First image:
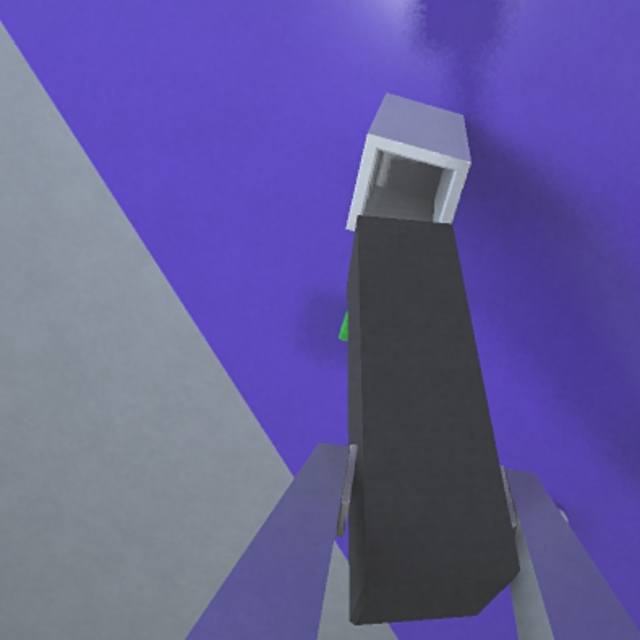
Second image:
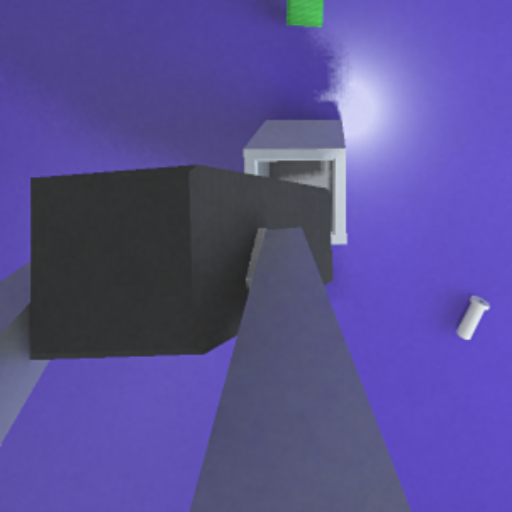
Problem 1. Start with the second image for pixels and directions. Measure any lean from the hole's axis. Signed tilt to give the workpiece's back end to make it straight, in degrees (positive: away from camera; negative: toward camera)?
+14°
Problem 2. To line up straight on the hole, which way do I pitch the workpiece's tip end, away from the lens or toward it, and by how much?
Toward the lens, 14°
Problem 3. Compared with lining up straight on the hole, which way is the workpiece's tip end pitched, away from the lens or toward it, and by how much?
Away from the lens, 14°
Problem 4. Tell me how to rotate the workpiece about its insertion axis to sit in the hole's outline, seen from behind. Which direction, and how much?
Clockwise, 4 degrees
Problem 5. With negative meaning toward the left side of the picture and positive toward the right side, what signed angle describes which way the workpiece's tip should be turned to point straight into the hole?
-15°
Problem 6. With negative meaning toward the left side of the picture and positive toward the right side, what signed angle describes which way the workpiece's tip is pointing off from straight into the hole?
+15°
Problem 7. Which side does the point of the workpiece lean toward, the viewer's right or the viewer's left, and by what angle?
The viewer's right, 15°
